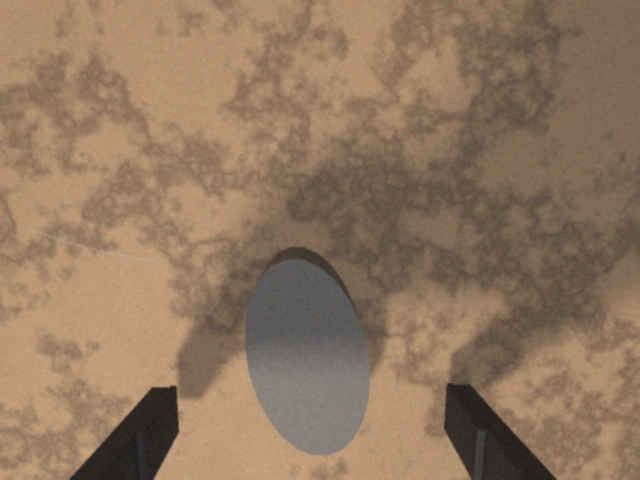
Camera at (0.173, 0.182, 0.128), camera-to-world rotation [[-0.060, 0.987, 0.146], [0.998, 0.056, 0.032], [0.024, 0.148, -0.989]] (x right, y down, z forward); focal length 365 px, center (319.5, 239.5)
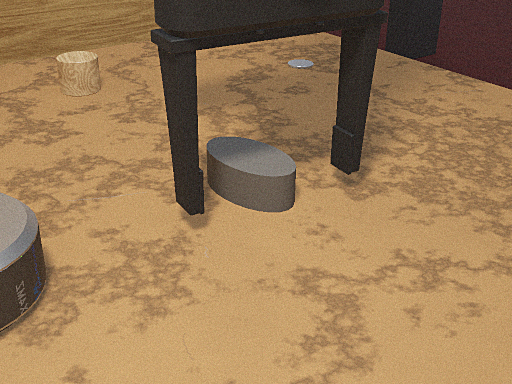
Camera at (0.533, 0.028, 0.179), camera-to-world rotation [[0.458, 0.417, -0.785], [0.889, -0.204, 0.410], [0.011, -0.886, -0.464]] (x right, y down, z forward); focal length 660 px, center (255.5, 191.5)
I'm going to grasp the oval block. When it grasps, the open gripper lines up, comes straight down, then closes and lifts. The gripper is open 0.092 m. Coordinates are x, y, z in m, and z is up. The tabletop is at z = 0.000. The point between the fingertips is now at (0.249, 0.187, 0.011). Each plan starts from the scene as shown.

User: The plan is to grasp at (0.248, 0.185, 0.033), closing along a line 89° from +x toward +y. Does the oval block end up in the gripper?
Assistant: No

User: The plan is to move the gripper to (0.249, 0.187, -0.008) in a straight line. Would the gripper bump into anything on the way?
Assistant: Yes

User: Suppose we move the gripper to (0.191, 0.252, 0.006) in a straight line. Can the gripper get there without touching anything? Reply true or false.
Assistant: false

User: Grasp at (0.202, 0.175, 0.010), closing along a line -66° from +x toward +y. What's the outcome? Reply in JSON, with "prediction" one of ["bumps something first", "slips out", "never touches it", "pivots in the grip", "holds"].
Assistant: {"prediction": "holds"}

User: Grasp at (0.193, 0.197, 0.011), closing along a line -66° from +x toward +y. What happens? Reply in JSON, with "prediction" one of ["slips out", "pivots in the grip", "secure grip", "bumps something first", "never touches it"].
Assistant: {"prediction": "slips out"}

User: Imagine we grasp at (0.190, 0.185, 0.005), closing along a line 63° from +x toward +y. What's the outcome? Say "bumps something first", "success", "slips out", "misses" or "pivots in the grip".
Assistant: slips out

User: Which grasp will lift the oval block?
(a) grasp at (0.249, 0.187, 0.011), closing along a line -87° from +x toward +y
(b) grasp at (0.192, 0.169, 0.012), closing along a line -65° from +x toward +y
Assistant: (a)

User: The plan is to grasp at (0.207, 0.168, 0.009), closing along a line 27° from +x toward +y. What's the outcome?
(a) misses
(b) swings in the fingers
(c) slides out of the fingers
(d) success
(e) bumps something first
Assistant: e

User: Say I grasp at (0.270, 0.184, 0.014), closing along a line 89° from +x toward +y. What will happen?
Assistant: The fingers miss it, and close on air.

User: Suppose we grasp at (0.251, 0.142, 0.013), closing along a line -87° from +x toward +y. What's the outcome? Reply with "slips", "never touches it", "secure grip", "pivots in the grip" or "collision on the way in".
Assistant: collision on the way in
